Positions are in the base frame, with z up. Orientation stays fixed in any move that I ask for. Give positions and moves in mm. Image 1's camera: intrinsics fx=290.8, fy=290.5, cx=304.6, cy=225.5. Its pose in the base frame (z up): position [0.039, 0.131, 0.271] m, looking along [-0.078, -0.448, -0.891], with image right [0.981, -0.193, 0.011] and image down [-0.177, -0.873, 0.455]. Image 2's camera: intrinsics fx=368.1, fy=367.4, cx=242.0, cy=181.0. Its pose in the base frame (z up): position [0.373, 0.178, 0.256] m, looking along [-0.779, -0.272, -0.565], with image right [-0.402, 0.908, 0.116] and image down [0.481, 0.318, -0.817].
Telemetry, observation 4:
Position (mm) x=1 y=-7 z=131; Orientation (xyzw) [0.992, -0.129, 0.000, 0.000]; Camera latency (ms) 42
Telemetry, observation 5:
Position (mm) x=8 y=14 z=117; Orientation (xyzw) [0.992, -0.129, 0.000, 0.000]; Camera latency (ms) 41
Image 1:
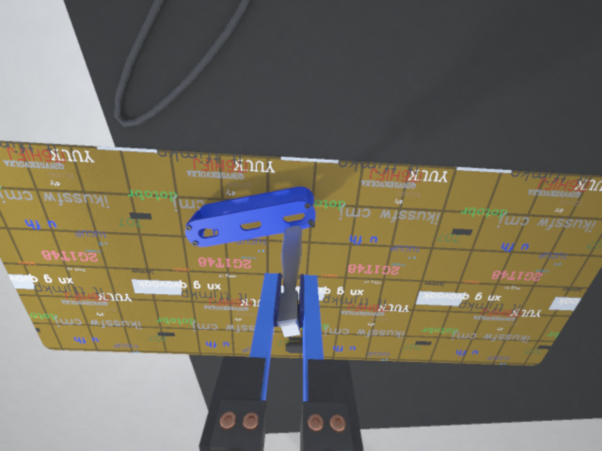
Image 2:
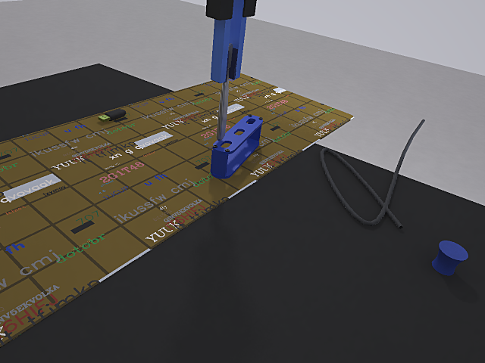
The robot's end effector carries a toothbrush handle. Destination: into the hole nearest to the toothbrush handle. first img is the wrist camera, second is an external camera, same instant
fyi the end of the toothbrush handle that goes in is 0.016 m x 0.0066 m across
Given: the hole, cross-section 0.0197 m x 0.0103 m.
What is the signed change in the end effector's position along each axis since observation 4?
x=7 y=21 z=-14
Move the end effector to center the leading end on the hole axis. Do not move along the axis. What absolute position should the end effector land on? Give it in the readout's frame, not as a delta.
x=11 y=23 z=117
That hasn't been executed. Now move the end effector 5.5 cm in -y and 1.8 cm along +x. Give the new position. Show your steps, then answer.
Now at x=8 y=14 z=117
Move by x=18 y=-55 z=0
x: 8 + 18 = 26
y: 14 - 55 = -41
z: 117 + 0 = 117
Final answer: x=26 y=-41 z=117
